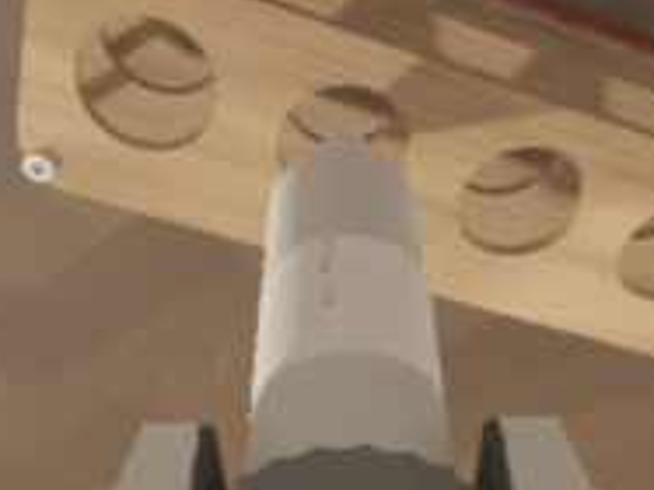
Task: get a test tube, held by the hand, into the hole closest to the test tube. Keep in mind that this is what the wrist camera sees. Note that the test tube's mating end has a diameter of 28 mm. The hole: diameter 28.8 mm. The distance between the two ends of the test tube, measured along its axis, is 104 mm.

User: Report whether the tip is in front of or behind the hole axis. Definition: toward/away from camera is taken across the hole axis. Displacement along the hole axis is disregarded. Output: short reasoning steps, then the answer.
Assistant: Tip at (342, 143), hole at (344, 149)
Gap along the axis ≈ 2.3 mm
Pushed straight in, it lands at (342, 138)
Its miss has a component of 11.2 px toward the viewer
Scale that way ≈ 4.25 px/mm
Offset = 11.2 / 4.25 = 2.6 mm
Final answer: In front

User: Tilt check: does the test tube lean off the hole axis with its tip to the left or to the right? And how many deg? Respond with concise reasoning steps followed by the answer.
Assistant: Tip at (342, 143)
50 mm back along its center line: (345, 299)
If it were straight, that would be at (345, 299)
The difference has a component of 0.0 px to the left
At about 5.98 px/mm, that's 0.0 / 5.98 = 0.0 mm
Its rear end leans asin(0.0 / 50) = 0° that way
Final answer: 0°

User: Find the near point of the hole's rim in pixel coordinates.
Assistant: (342, 84)

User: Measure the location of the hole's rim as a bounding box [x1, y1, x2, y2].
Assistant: [277, 85, 411, 206]

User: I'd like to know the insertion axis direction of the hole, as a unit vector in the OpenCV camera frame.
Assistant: [0.01, -0.72, 0.69]

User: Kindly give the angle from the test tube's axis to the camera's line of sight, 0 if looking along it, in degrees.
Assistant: 30°

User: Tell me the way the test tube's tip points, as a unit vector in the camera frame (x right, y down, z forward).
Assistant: [0.01, -0.72, 0.69]
